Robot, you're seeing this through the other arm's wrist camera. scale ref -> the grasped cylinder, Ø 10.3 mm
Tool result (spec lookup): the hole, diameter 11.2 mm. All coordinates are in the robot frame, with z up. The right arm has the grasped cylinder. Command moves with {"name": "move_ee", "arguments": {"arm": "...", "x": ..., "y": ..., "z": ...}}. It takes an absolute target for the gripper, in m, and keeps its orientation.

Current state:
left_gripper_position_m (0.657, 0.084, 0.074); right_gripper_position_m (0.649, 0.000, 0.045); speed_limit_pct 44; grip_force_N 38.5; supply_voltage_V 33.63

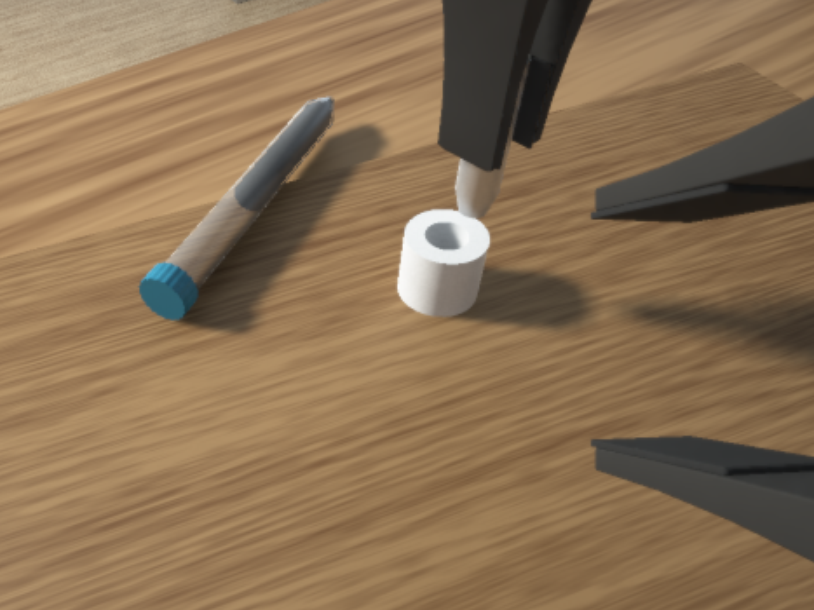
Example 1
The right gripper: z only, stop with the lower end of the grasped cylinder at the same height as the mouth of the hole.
{"name": "move_ee", "arguments": {"arm": "right", "x": 0.649, "y": 0.000, "z": 0.035}}

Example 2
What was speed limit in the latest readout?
44%
